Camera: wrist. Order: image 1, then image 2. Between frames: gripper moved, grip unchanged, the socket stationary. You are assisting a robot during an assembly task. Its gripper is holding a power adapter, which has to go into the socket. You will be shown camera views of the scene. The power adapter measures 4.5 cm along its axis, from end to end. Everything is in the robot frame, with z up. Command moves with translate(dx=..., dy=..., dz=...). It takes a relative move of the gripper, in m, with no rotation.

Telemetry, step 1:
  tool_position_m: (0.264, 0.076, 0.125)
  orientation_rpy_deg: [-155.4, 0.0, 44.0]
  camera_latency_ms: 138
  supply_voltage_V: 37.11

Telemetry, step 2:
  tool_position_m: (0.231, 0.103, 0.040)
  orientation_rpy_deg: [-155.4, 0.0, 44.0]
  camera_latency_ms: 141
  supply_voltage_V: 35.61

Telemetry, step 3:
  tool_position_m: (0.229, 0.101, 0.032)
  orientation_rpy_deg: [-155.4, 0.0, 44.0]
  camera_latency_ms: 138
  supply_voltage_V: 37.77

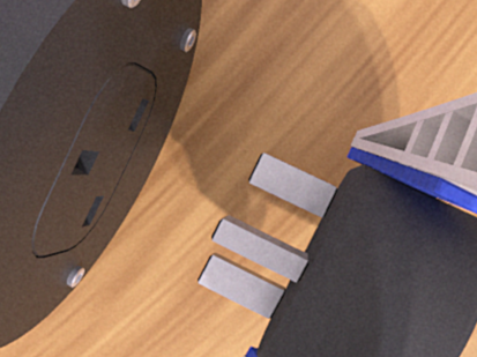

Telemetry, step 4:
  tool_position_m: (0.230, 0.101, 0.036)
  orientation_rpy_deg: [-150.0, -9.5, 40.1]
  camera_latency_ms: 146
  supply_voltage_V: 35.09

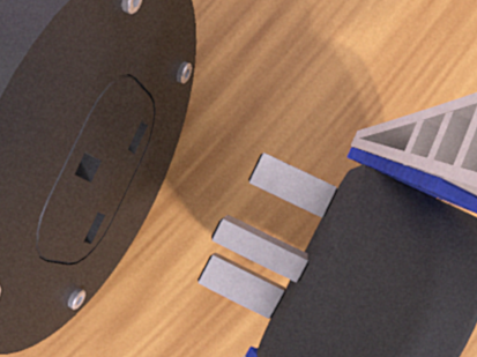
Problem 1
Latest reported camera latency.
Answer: 146 ms

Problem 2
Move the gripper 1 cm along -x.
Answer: translate(dx=-0.010, dy=0.000, dz=0.000)
